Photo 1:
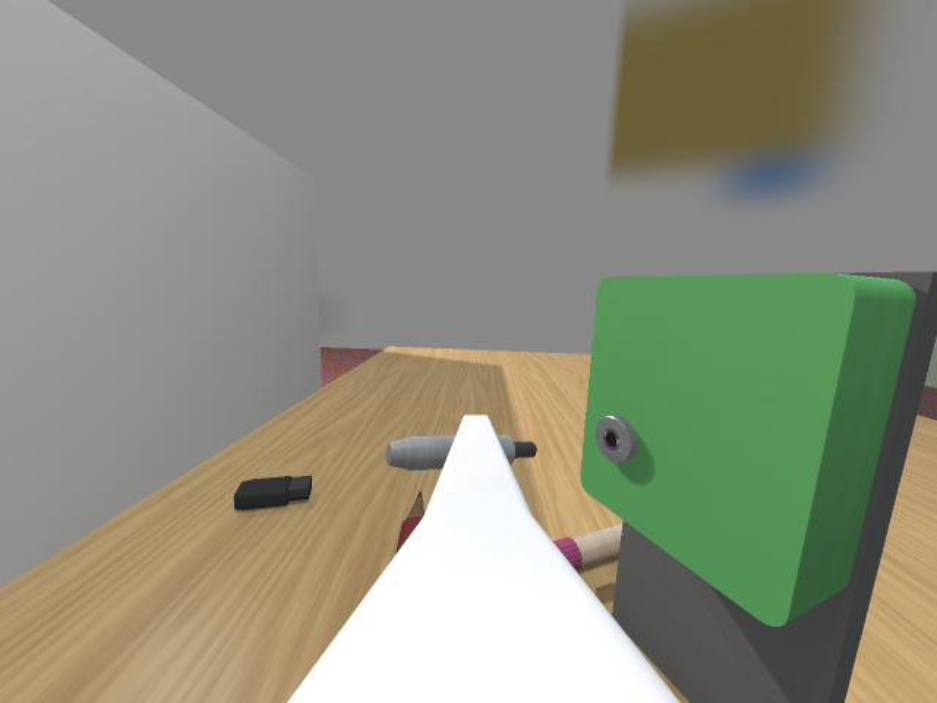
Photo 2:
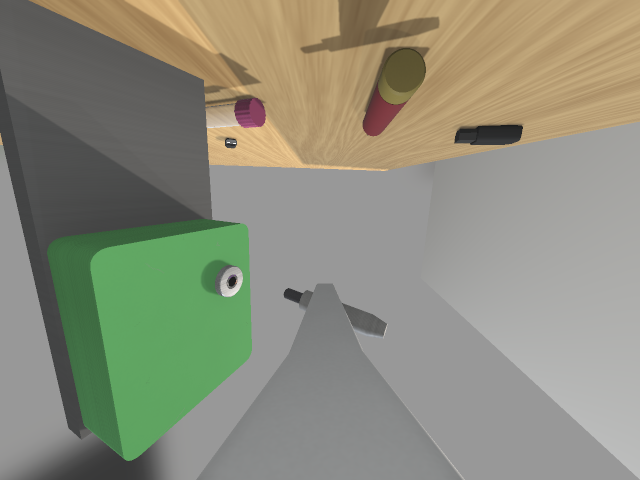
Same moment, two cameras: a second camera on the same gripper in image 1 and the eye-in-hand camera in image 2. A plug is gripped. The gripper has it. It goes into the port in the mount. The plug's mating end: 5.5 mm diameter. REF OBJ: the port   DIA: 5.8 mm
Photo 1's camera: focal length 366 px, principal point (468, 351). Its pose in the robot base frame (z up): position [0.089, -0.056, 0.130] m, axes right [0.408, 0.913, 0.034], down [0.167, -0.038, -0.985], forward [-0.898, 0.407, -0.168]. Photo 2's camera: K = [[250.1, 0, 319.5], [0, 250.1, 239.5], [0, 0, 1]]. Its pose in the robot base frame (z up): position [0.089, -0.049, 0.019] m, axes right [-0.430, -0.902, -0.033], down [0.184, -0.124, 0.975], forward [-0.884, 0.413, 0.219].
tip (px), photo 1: (533, 449)
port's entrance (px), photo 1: (611, 439)
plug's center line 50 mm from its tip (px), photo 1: (395, 453)
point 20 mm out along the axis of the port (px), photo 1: (570, 446)
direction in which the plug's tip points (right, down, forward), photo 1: [0.90, 0.09, 0.43]
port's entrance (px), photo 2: (232, 281)
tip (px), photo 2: (285, 292)
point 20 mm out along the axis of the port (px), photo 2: (260, 288)
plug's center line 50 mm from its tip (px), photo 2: (380, 329)
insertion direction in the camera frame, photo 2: [-0.90, -0.12, 0.41]
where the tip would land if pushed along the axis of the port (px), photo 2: (235, 280)
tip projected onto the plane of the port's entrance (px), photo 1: (606, 436)
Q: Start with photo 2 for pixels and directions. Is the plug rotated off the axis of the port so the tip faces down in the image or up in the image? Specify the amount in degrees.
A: up, 6°
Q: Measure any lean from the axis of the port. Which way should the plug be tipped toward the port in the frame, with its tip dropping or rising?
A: dropping
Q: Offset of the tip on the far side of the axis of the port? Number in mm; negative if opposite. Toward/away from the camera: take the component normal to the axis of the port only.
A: 2.4
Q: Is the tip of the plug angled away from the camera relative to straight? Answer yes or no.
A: no
